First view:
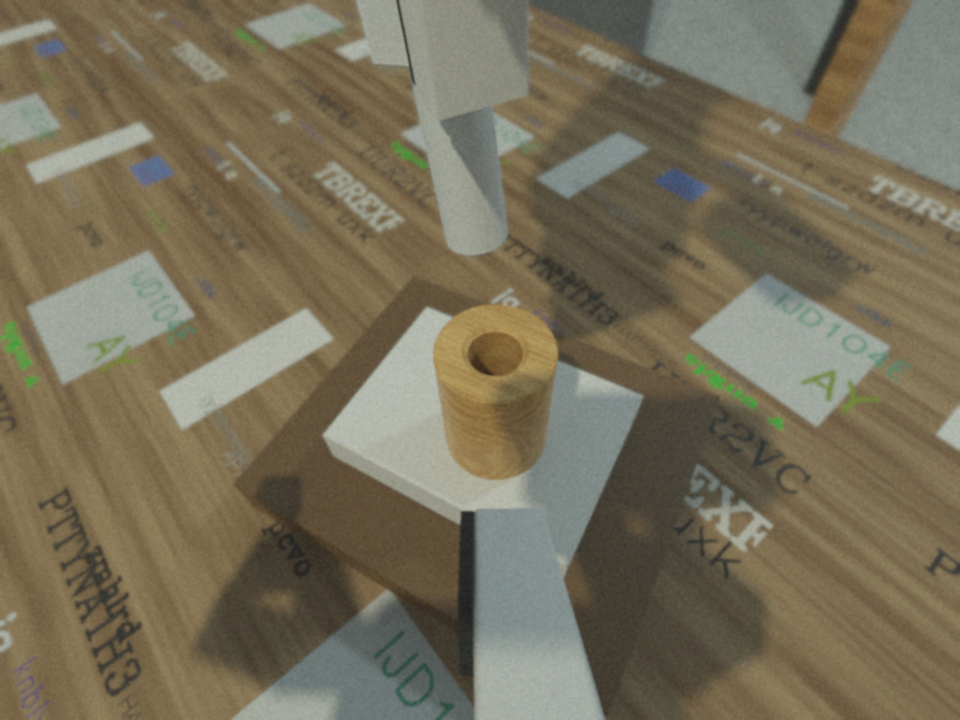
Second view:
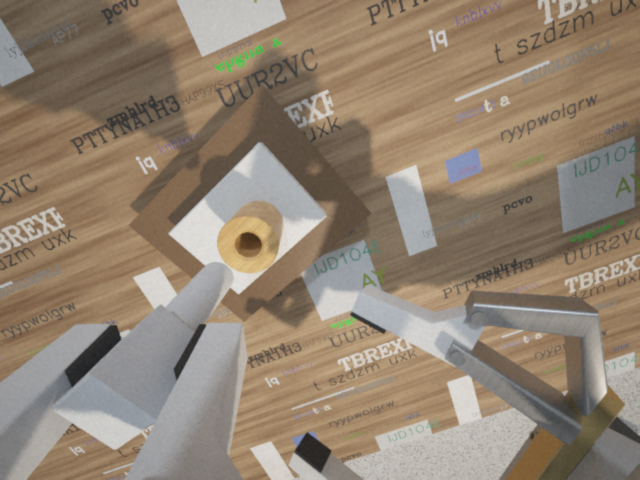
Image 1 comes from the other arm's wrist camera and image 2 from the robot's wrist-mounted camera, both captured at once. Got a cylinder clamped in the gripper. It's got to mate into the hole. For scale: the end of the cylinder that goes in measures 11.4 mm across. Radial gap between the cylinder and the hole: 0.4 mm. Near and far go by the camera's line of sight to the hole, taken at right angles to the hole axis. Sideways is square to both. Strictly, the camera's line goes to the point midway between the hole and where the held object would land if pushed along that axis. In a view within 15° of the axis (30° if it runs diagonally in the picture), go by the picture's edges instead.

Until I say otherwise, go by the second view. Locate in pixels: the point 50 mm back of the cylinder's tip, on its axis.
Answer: (117, 398)

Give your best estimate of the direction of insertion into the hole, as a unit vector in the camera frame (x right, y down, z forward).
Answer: [-0.05, -0.33, 0.94]

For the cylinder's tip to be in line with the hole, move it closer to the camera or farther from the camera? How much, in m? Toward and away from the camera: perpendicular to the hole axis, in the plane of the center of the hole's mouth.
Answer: closer, 0.0040 m

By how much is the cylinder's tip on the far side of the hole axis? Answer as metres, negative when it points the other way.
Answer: 0.0040

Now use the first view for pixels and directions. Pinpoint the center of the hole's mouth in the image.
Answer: (495, 349)

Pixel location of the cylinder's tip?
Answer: (477, 241)

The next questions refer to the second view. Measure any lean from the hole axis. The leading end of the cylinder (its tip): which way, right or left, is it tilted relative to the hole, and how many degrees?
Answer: Right, 4.5°

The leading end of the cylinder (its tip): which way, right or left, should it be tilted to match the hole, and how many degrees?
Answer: Left, 4.5°

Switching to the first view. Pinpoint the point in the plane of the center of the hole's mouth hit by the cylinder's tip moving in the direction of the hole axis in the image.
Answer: (481, 333)

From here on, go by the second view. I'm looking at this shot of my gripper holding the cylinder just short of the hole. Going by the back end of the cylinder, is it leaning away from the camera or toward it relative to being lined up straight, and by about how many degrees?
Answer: Away from the camera, 7.7°

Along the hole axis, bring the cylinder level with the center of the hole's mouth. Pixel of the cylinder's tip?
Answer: (236, 249)

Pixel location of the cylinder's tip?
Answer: (219, 274)

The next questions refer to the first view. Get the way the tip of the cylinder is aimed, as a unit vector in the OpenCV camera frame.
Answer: [0.14, 0.67, 0.73]

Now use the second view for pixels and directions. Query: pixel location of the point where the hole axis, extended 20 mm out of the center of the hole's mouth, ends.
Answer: (238, 263)

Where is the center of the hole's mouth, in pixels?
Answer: (247, 246)
